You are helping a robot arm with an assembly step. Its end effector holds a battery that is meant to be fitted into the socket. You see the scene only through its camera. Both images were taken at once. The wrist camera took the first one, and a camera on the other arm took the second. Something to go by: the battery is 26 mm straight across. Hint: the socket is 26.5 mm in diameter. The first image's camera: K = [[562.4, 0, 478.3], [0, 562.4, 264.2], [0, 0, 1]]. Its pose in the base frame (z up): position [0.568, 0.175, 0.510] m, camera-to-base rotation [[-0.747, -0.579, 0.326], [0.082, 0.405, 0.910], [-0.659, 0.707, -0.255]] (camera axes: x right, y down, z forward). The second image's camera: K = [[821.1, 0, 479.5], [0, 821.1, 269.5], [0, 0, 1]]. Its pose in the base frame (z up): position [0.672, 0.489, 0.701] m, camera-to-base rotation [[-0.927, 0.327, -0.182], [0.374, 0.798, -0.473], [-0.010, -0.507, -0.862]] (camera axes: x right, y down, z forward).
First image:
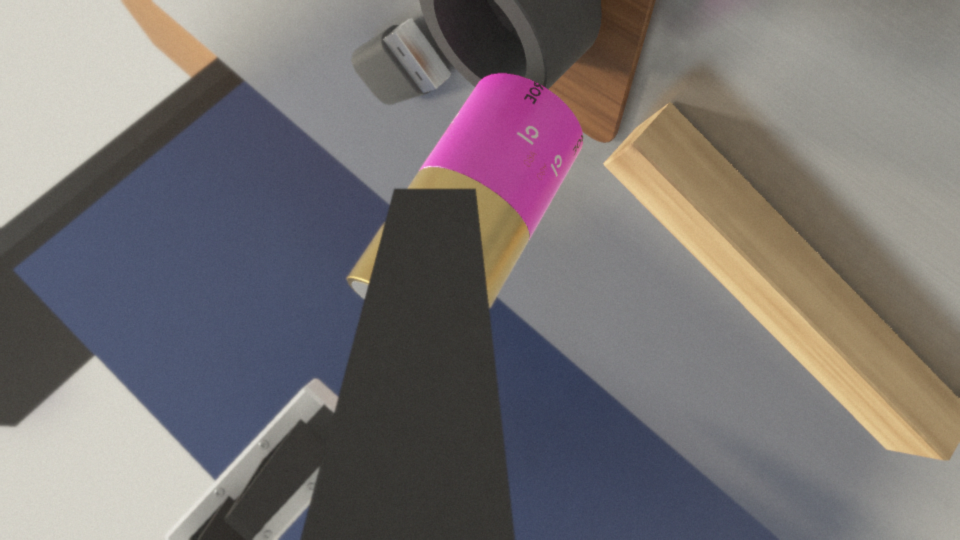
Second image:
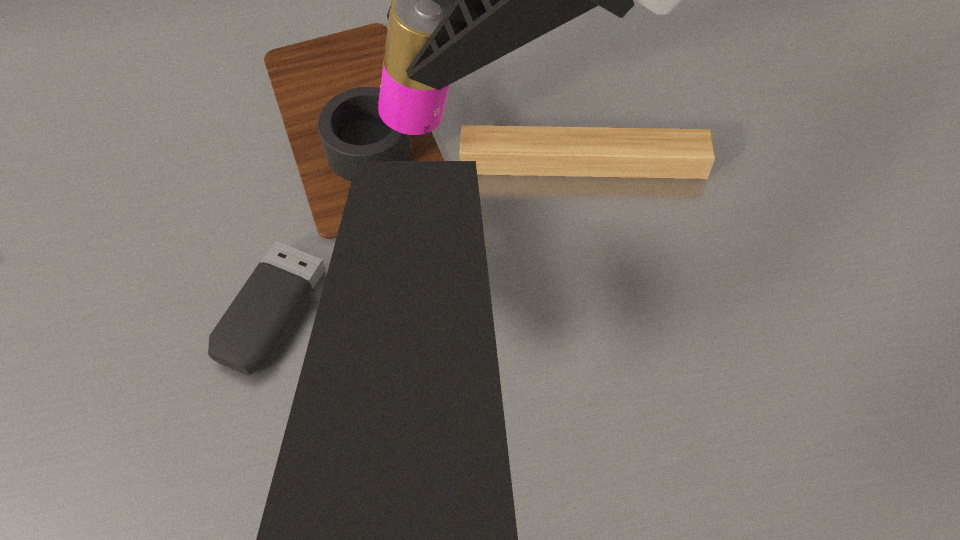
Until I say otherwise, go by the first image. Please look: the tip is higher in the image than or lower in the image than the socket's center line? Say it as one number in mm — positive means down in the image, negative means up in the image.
19.6
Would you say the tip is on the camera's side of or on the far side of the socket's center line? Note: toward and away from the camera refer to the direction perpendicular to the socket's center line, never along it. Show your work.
The first image: tip at (528, 119), socket at (478, 37)
The second image: tip at (410, 111), socket at (363, 119)
Let g be the gap along the axis, d the offset away from the first image's camera, and s the offset downward in the first image
s ≈ 19.6 mm
In the first image it looks 2.4 mm out along the axis: 0.86 g + 0.5 d - 0.04 s = 2.4
In the second image it looks 0.0 mm out along the axis: 0.66 g - 0.69 d - 0.29 s = 0.0
Solving: g = 5.5 mm, d = -3.0 mm
Answer: camera's side
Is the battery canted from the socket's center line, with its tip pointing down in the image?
no
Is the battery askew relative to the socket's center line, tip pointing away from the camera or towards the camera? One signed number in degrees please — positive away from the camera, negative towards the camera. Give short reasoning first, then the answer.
Tip at (528, 119)
20 mm back along its center line: (482, 192)
If it were straight, that would be at (466, 181)
The difference has a component of 3.3 px towards the camera
At about 1.76 px/mm, that's 3.3 / 1.76 = 1.9 mm
Its back end leans asin(1.9 / 20) = 5° that way, so its tip points away from the camera
Answer: 5
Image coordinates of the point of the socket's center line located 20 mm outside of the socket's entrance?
(414, 96)
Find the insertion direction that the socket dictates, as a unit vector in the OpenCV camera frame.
[0.66, -0.71, 0.26]
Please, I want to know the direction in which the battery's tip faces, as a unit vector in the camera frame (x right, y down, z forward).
[0.49, -0.82, 0.30]
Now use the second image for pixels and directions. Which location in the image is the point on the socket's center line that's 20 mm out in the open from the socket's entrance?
(356, 85)
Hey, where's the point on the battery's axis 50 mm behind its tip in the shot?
(427, 10)
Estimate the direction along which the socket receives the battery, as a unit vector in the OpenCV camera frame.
[0.01, 0.51, 0.86]
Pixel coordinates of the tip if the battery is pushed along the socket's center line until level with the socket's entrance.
(411, 120)
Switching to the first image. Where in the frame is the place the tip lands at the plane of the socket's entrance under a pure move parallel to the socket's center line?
(544, 102)
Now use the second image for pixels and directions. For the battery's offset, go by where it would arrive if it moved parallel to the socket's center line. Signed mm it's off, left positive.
-19.4 mm
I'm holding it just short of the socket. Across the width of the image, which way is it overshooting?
To the right.
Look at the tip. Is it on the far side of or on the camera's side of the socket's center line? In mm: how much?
camera's side, 4.0 mm
